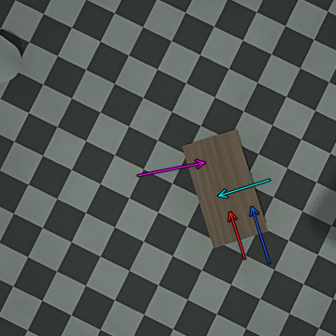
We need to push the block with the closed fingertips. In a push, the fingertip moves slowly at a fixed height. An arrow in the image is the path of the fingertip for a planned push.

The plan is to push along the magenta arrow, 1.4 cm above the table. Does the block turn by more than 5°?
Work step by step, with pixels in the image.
The push goes from (138, 175) to (204, 162).
In the image, it goes mostly right.
The center of mass is at (223, 188).
The push's line passes above the center of mass.
Pushing right, above the center of mass, turns it clockwise.
Answer: Yes.
